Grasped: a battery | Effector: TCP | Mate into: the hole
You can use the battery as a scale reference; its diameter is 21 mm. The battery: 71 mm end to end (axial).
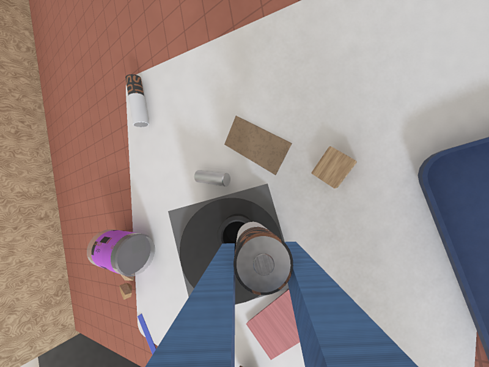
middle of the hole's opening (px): [237, 236]
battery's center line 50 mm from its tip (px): [258, 252]
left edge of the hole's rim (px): [222, 236]
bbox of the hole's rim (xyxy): [222, 221, 252, 251]
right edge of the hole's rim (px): [252, 236]
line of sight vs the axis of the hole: 8°
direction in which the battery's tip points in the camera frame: [-0.02, 0.13, 0.99]
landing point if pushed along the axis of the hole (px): [251, 235]
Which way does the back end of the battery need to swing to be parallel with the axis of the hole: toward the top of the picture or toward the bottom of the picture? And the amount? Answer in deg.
down, 1°
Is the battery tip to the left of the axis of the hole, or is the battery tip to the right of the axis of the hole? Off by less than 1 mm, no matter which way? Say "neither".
right
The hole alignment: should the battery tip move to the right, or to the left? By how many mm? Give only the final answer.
left, 10 mm
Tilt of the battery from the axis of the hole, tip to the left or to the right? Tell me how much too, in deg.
right, 1°
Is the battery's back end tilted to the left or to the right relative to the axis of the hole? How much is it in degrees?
left, 1°
